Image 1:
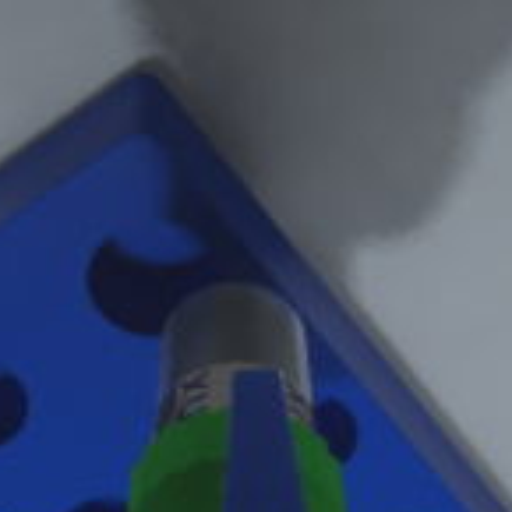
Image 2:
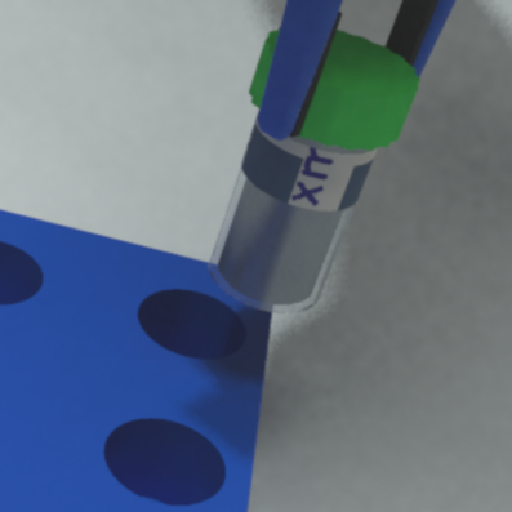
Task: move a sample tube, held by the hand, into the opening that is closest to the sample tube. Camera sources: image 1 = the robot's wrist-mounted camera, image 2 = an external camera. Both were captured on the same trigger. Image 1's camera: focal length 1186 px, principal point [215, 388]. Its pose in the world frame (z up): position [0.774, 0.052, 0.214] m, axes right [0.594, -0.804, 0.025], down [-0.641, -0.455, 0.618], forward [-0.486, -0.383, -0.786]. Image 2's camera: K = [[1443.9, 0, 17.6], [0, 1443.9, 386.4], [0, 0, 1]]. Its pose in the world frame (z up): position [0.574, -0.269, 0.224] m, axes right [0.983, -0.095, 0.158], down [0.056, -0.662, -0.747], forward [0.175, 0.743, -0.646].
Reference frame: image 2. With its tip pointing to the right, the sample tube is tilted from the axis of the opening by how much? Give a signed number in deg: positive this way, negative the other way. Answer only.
-1

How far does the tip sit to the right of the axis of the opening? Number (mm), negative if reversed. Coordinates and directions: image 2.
12

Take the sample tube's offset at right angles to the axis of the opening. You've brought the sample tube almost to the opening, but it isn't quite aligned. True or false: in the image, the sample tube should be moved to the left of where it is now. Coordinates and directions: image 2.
True

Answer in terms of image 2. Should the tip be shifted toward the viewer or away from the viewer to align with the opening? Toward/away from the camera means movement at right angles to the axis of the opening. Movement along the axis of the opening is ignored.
Away

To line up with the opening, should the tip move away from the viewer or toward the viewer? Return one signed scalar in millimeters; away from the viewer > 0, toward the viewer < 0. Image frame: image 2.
7

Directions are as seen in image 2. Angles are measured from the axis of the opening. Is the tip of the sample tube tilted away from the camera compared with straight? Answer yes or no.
no
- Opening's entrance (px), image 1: [154, 281]
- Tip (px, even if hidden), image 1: [233, 342]
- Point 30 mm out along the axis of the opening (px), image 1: [152, 379]
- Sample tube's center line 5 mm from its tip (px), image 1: [233, 358]
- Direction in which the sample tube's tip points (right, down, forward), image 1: [0.00, -0.56, 0.83]
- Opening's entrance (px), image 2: [191, 323]
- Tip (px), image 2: [262, 282]
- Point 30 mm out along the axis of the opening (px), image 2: [224, 216]
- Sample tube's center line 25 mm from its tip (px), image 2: [298, 183]
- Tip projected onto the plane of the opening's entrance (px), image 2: [238, 355]
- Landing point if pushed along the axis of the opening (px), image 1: [229, 277]

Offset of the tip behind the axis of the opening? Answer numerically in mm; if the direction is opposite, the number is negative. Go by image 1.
-1

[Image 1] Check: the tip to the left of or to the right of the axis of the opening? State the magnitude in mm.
14 mm right

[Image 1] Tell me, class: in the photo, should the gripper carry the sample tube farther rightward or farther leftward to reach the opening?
It should carry it farther leftward.
